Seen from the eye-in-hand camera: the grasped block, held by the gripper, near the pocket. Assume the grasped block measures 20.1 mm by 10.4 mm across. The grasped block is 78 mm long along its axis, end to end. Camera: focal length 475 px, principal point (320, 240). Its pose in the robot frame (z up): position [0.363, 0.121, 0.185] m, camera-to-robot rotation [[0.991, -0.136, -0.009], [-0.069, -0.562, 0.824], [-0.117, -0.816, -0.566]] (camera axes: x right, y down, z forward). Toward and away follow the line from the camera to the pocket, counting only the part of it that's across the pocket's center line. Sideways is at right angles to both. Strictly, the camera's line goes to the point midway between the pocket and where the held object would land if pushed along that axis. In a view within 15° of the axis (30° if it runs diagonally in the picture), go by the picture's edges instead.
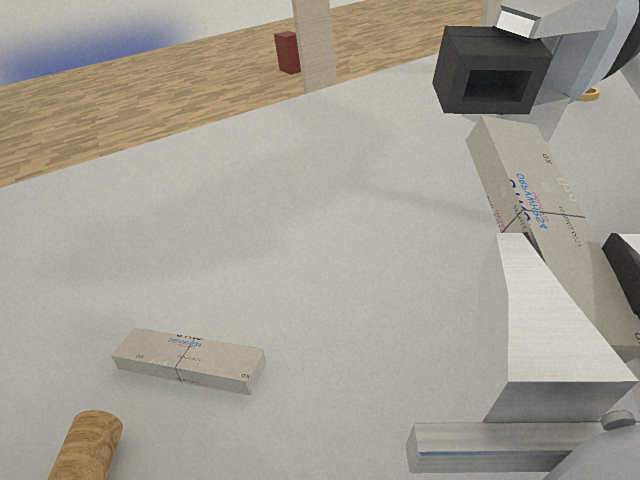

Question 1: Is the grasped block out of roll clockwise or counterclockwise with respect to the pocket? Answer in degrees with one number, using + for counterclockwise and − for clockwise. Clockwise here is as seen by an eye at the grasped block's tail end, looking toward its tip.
-13
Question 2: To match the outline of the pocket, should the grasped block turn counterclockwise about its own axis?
yes
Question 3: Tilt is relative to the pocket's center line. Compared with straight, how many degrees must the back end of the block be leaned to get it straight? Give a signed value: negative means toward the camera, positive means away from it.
-7°
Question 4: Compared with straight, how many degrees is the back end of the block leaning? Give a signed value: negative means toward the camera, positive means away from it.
+7°
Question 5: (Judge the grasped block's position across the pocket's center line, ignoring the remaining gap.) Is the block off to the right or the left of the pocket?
It's off to the left.
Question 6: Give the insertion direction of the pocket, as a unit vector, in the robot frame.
[0.06, 0.97, 0.22]
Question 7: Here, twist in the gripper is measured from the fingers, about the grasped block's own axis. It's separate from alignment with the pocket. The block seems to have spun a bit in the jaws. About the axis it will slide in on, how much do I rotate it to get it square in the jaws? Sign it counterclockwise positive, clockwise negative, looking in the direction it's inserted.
13°
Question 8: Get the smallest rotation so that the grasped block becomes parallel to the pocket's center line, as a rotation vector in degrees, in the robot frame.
[-7, 1, -2]
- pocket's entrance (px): (496, 86)
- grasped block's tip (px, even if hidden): (499, 131)
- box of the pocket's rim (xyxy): [461, 69, 532, 102]
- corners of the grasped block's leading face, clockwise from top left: (481, 116), (531, 124), (516, 144), (468, 137)
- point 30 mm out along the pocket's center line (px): (523, 135)
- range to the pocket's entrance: 19.0 cm
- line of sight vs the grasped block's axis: 47°
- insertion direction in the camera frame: [-0.03, -0.73, 0.68]
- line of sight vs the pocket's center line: 36°
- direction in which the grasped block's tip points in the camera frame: [-0.08, -0.81, 0.59]
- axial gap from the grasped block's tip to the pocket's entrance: 25.0 mm
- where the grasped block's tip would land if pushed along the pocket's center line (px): (479, 91)
